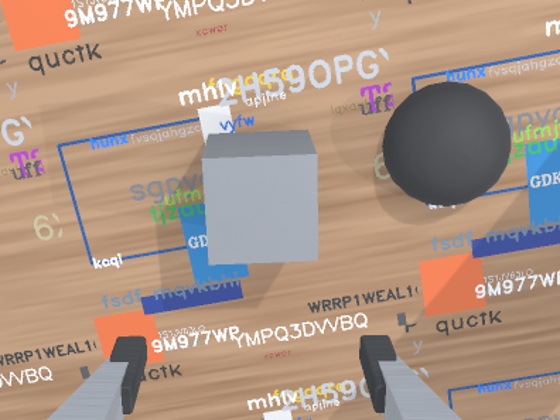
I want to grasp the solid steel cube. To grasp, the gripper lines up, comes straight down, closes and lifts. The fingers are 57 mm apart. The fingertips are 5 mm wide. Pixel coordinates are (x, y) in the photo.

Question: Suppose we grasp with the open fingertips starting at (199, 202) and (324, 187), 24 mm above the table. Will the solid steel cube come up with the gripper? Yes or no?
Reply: Yes
